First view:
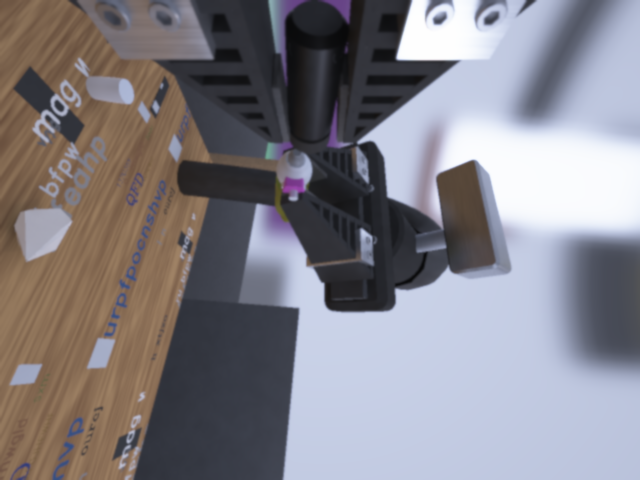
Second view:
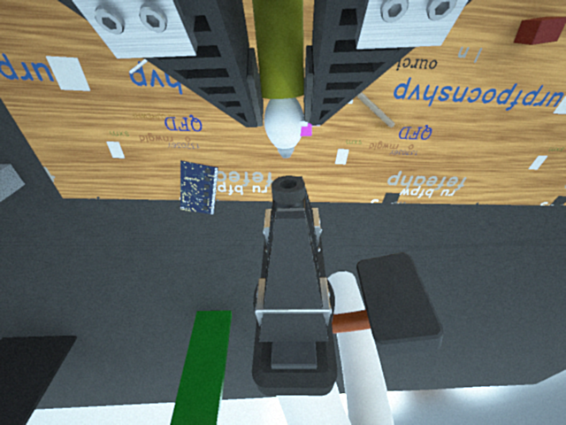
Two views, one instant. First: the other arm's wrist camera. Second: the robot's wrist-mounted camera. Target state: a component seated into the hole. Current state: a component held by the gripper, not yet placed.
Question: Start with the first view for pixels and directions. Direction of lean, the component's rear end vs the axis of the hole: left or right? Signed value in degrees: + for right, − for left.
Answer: -4.9
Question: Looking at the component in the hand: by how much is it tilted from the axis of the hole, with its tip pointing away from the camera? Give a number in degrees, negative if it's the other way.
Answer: -0.8
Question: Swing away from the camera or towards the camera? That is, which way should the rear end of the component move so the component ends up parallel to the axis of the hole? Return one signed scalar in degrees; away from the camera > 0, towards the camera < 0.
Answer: -0.8
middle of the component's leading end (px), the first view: (297, 152)
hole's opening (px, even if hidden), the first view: (309, 136)
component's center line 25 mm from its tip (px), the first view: (292, 182)
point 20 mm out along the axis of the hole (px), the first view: (307, 166)
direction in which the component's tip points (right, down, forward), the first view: [0.18, -0.29, -0.94]
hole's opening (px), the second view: (288, 183)
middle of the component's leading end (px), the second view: (286, 156)
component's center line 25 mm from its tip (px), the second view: (282, 91)
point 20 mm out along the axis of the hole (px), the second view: (286, 138)
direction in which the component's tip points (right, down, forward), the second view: [0.05, 0.84, 0.54]
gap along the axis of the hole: 10.5 mm
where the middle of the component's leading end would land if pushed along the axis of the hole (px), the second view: (287, 178)
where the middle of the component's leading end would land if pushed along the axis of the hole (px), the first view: (297, 135)
